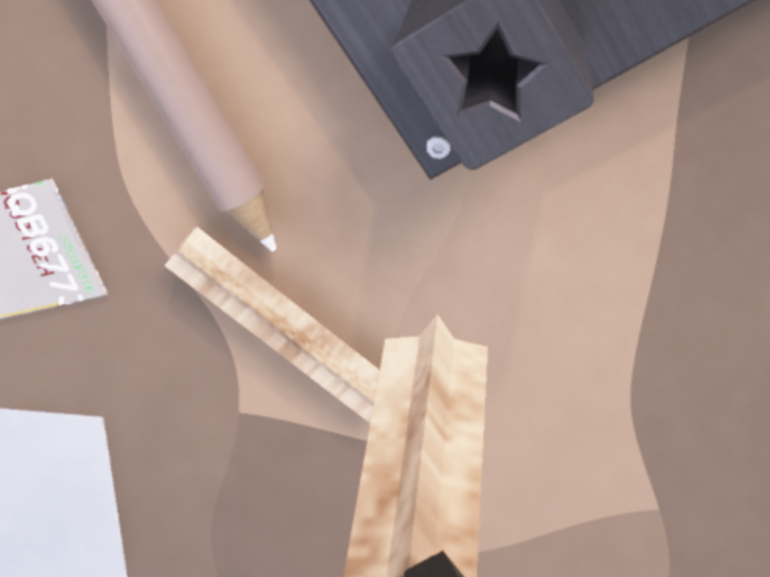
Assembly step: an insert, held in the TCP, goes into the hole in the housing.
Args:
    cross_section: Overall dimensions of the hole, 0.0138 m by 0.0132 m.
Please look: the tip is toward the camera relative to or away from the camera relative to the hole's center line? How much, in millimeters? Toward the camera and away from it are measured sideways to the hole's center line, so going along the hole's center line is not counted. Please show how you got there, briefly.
Tip at (435, 355), hole at (492, 76)
Gap along the axis ≈ 56.2 mm
Pushed straight in, it lands at (462, 159)
Its miss has a component of 85.6 px away from the camera
Scale that way ≈ 6.13 px/mm
Offset = 85.6 / 6.13 = 14.0 mm
So: 14.0 mm away
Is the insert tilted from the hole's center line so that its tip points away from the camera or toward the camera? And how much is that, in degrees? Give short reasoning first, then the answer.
If it were straight, the insert would be seen about 34° from end-on
It's seen about 41° from end-on
Its rear end leans 41 - 34 = 7° away from the camera, so its tip points toward the camera
So: 7 degrees toward
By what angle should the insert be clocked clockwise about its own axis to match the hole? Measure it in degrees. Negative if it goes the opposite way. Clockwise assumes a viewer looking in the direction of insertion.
1
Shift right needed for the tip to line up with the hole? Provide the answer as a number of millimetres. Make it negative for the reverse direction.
3.1
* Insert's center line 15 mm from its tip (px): (424, 457)
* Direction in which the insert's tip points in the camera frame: [0.11, -0.57, 0.81]
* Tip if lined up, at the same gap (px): (478, 246)
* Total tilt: 7 degrees
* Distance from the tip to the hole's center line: 14.3 mm
